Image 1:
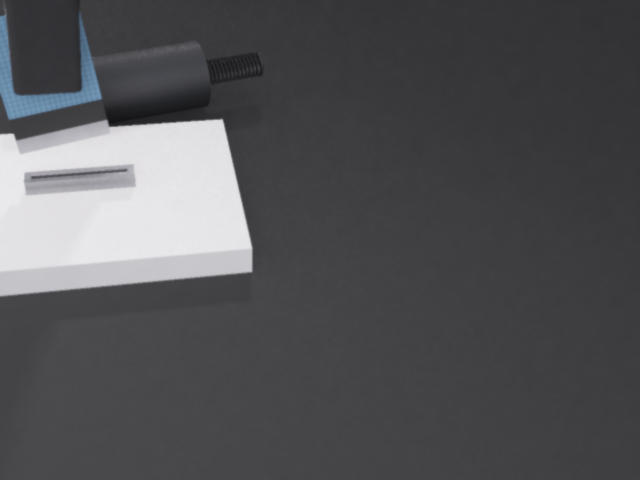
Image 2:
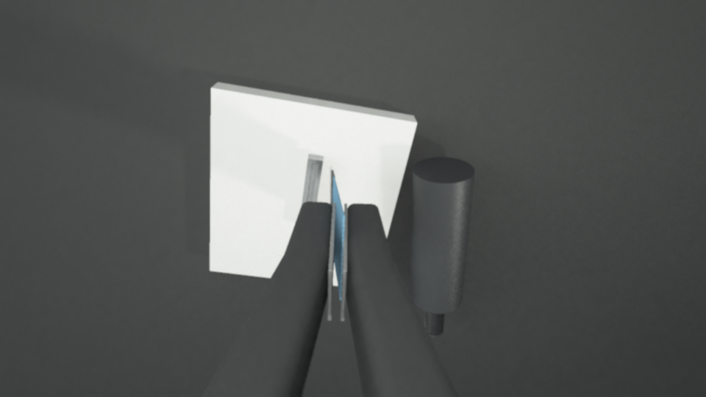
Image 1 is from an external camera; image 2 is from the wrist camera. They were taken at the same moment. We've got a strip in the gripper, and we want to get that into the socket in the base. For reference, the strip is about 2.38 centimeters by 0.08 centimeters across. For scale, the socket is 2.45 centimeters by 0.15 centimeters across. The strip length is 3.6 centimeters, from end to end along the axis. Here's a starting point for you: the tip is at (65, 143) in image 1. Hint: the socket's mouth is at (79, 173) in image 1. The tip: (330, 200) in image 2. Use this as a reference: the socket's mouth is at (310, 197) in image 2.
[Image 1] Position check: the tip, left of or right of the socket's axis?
left
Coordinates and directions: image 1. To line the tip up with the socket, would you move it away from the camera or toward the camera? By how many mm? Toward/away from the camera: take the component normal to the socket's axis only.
toward, 6.9 mm
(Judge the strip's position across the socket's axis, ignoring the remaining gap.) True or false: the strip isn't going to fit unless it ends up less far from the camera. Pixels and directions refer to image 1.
True
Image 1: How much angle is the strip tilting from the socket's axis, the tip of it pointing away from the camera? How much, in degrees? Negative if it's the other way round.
-6
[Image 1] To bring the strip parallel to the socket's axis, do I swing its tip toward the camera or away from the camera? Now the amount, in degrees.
away, 6 degrees
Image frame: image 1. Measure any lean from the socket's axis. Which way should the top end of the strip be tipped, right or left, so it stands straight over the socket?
It should be tipped right.
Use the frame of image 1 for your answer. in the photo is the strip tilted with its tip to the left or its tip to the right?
right
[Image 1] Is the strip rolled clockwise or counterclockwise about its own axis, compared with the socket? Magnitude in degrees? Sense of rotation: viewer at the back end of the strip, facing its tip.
counterclockwise, 7 degrees
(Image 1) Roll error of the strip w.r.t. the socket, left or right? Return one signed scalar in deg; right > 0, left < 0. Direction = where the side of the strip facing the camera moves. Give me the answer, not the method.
7
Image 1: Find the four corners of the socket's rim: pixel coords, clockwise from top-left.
(31, 175), (127, 168), (127, 171), (31, 178)
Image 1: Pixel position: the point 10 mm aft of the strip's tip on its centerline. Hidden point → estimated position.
(55, 108)
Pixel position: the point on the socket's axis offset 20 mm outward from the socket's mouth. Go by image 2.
(304, 230)
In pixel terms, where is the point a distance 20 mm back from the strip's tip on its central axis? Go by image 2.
(336, 229)
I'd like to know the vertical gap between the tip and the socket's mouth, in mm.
5.3 mm
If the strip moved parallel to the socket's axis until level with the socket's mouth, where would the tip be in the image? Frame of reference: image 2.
(331, 192)
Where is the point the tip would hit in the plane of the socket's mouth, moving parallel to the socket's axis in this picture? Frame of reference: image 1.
(68, 160)
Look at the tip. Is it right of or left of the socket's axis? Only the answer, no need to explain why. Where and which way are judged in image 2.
right
